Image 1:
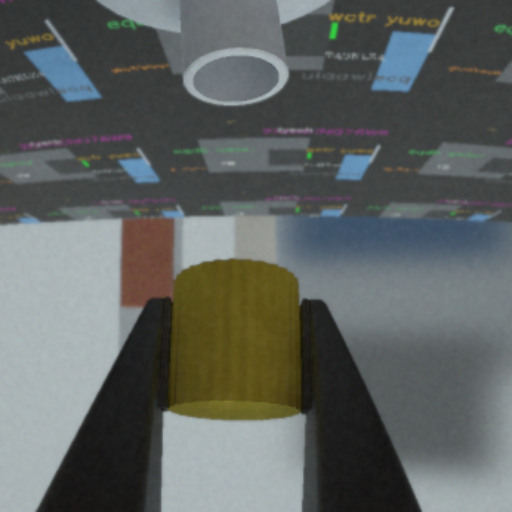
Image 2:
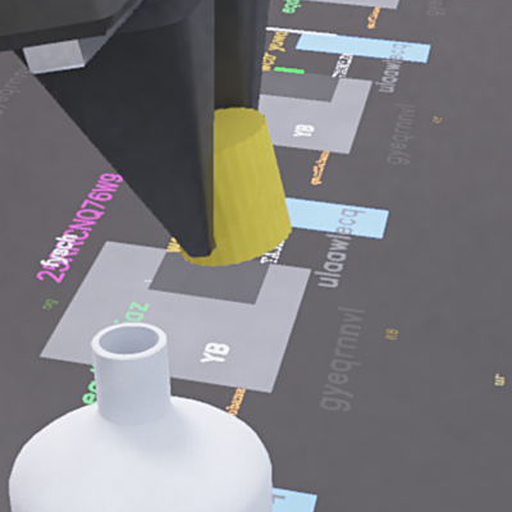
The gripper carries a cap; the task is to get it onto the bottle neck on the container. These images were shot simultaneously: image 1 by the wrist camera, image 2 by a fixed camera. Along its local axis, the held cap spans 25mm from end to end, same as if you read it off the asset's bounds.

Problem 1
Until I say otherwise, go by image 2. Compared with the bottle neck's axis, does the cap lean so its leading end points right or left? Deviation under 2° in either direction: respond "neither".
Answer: Right

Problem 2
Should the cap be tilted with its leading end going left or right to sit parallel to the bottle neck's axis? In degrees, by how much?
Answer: 11° left

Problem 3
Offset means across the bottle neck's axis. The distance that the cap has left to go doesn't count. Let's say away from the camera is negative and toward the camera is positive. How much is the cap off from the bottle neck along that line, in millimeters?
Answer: +10.8 mm

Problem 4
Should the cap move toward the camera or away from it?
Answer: away

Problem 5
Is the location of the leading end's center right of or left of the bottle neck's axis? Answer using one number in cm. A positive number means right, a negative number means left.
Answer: +2.53

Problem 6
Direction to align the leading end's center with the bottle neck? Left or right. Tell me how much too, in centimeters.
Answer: 2.53 cm left

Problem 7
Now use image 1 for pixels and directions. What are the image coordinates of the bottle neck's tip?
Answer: [236, 80]

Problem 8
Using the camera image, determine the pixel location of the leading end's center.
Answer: [236, 284]

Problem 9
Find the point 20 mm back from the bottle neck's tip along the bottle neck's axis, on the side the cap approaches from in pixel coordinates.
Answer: [246, 190]

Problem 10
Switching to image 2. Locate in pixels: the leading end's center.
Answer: [236, 238]

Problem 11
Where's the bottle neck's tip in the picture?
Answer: [128, 339]

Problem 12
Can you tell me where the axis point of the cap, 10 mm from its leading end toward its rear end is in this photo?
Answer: [225, 197]

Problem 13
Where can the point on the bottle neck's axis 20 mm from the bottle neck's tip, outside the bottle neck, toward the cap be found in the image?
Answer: [122, 262]

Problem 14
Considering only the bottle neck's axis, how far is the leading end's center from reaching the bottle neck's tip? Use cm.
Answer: 2.89 cm

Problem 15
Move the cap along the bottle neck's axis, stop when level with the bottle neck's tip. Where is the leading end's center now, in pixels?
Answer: [241, 355]

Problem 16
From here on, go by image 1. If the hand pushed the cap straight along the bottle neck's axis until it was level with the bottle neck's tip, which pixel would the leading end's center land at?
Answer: [227, 151]
